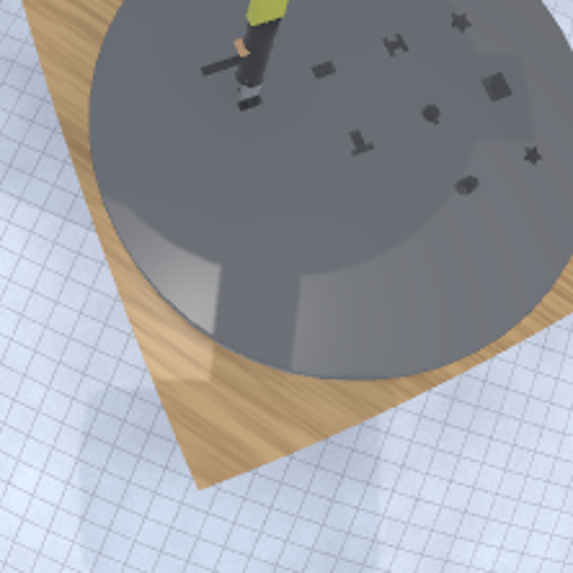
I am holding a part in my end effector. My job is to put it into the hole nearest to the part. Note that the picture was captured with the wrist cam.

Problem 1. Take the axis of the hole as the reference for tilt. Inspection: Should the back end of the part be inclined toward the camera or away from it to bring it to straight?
The back end should be inclined 2.6° toward the camera.
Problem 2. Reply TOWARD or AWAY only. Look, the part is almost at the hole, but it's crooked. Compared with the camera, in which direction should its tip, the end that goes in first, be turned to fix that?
AWAY
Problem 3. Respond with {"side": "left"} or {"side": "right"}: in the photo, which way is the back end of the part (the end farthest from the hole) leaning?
{"side": "right"}
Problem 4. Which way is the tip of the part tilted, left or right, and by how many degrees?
Left, 3.3 degrees
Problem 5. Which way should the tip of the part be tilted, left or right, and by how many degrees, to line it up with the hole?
Right, 3.3 degrees
